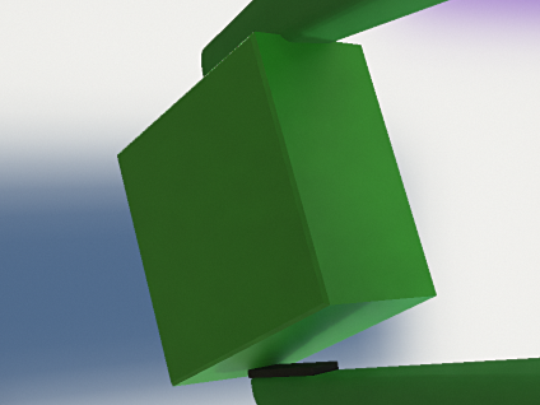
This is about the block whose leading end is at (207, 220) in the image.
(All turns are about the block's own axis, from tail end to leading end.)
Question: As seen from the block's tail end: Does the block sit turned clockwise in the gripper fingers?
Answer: Yes
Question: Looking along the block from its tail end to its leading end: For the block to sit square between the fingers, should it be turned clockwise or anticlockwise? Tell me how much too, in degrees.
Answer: 14.4° anticlockwise
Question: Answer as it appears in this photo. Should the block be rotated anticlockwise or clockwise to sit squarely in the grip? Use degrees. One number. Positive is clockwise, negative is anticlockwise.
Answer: 14.4
